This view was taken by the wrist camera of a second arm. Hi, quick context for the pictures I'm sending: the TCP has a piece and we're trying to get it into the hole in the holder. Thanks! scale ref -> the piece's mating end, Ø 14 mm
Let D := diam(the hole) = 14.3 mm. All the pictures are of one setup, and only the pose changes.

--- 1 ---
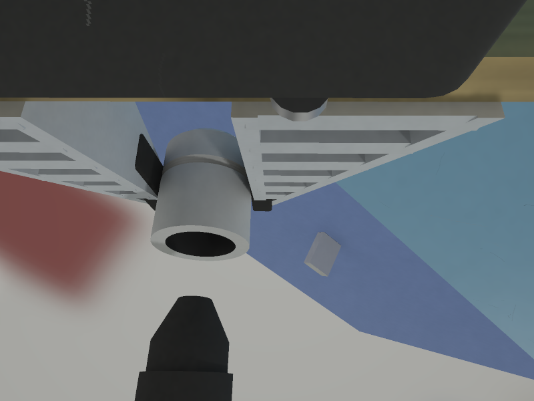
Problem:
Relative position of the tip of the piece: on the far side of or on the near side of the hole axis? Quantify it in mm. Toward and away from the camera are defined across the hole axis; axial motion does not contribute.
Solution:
Far side, 0.1 mm
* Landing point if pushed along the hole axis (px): (200, 245)
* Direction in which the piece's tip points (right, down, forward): [0.01, -0.88, 0.47]
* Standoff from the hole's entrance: 11.0 mm

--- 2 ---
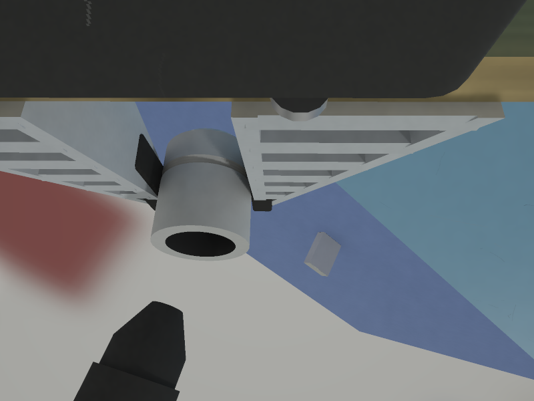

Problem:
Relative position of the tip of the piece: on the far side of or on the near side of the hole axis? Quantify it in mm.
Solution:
Far side, 3.8 mm
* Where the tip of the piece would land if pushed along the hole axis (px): (175, 249)
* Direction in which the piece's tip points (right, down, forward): [0.28, -0.81, 0.51]
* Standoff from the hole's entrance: 12.1 mm

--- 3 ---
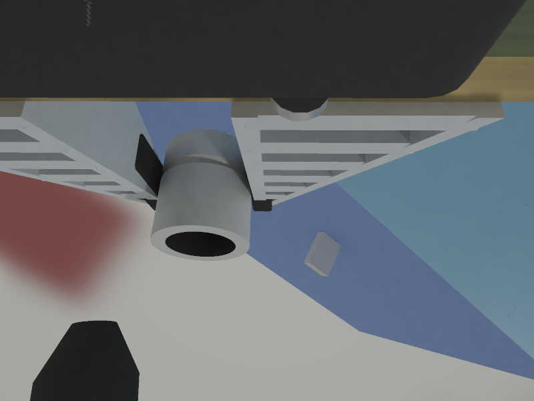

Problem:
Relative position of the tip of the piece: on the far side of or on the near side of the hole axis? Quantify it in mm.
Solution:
Near side, 6.2 mm
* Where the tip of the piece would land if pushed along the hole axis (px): (118, 222)
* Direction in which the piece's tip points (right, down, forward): [-0.09, -0.90, 0.42]
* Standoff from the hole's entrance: 17.3 mm

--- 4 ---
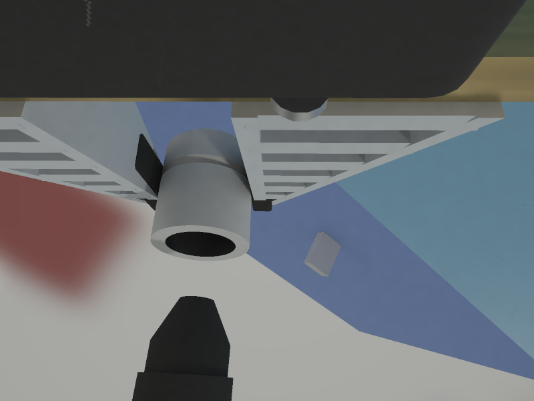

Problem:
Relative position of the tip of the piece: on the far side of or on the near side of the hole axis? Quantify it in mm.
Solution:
Near side, 1.5 mm
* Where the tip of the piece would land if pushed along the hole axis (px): (202, 242)
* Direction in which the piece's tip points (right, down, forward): [0.05, -0.88, 0.47]
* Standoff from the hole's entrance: 11.4 mm

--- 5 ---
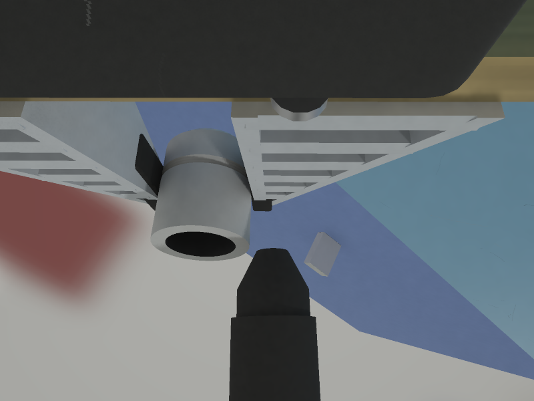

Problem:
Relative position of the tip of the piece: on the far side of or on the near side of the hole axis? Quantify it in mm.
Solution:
Near side, 2.1 mm
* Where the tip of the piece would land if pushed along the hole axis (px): (272, 244)
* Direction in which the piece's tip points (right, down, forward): [-0.01, -0.94, 0.35]
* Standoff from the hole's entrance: 1.5 mm

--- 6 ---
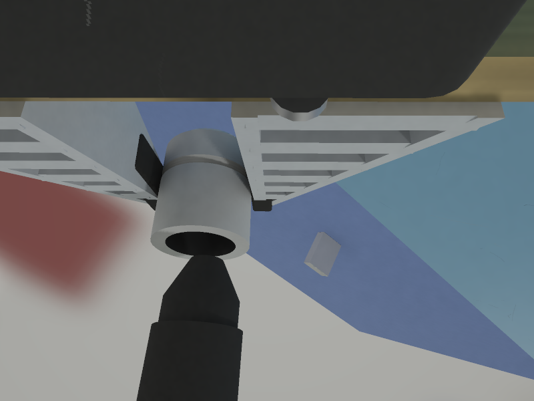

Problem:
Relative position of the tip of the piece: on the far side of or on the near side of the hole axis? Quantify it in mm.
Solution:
Near side, 2.8 mm
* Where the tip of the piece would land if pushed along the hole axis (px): (209, 240)
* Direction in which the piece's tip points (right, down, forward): [0.05, -0.88, 0.48]
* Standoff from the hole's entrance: 4.1 mm

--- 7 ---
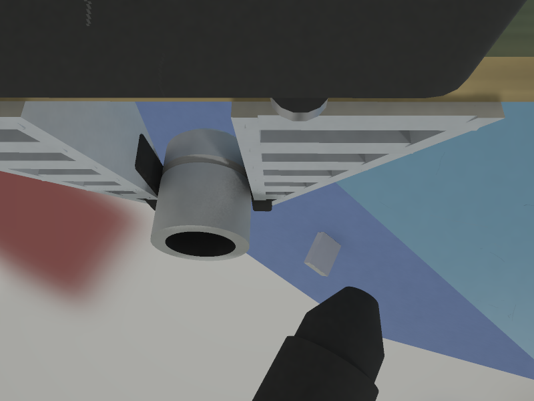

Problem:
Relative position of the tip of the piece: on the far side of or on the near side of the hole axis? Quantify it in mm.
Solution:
Near side, 5.0 mm
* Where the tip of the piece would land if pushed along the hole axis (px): (353, 236)
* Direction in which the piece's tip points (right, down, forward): [0.51, -0.72, 0.47]
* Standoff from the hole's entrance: 11.5 mm

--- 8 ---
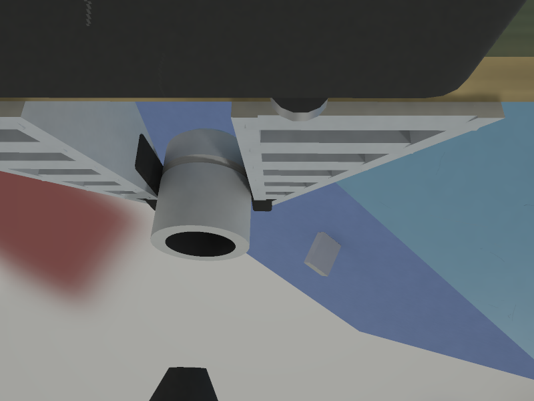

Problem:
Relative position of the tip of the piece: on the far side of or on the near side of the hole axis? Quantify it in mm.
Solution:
0.0 mm
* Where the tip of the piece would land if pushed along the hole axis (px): (200, 245)
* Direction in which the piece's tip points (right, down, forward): [0.01, -0.88, 0.47]
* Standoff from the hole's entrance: 22.9 mm
